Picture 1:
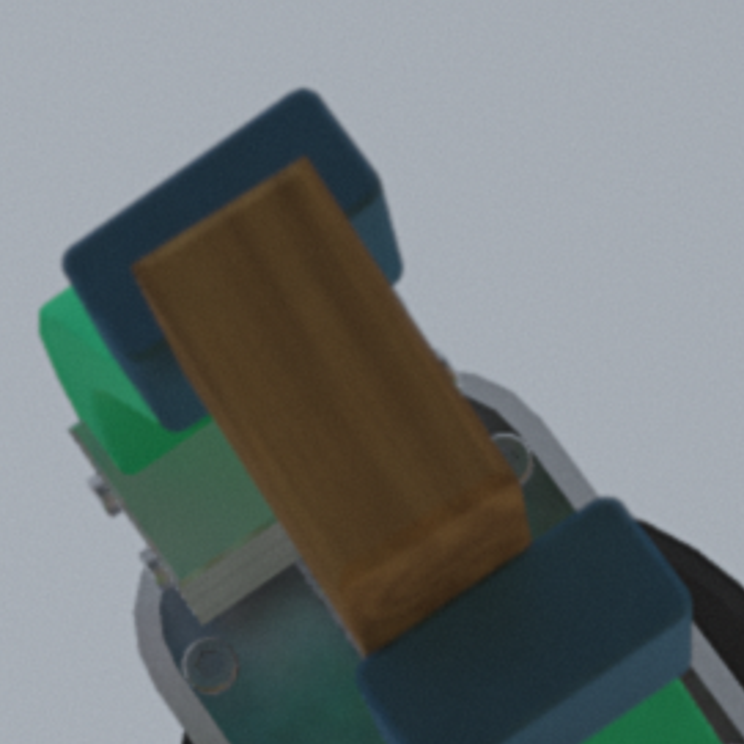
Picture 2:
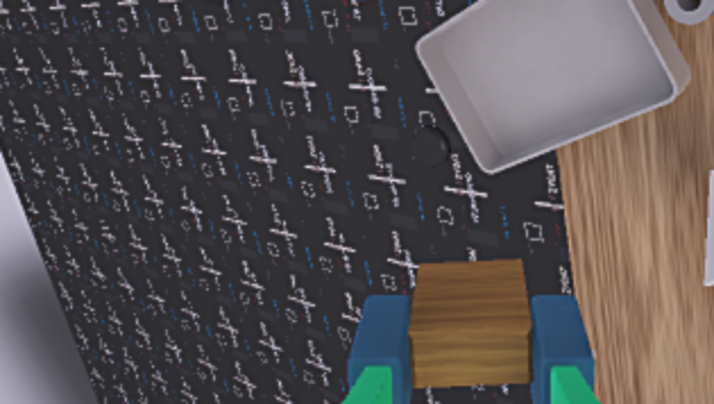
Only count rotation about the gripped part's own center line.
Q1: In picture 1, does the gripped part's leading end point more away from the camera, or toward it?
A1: toward
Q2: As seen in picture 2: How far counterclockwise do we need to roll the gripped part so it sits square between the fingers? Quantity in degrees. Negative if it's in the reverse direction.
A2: -3
